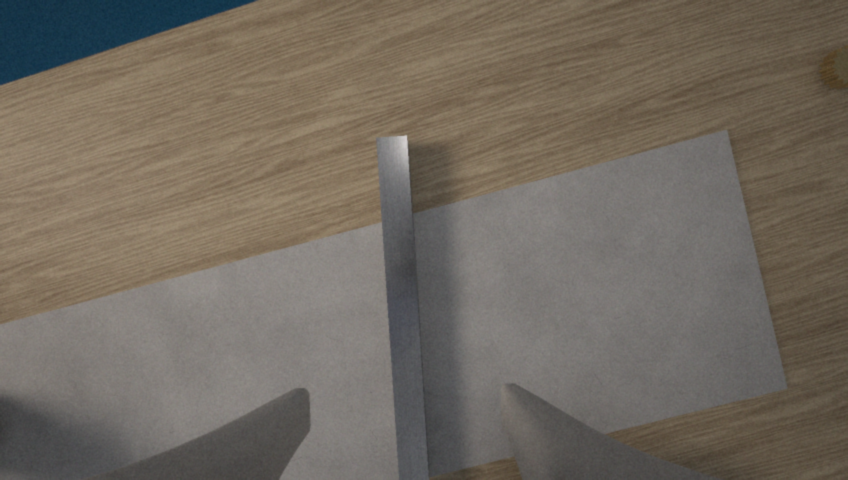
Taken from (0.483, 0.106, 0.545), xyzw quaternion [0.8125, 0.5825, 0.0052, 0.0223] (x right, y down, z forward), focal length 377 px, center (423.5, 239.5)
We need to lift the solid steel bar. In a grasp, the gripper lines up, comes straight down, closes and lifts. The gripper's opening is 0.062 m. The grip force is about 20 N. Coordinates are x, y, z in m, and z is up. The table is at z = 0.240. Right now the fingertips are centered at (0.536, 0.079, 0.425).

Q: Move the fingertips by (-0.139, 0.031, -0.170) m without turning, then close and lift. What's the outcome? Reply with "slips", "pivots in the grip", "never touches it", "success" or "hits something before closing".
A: never touches it

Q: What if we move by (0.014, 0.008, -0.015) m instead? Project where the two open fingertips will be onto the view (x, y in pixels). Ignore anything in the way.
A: (355, 420) and (526, 416)

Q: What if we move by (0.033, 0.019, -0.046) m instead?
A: (406, 413) and (545, 410)

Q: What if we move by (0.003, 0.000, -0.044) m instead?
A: (343, 367) and (484, 364)

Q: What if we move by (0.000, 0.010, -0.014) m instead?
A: (348, 381) and (520, 378)

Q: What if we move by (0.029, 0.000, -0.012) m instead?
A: (347, 466) and (519, 463)

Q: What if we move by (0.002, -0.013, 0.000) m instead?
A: (274, 428) and (464, 424)

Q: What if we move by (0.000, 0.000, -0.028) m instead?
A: (332, 375) and (487, 371)
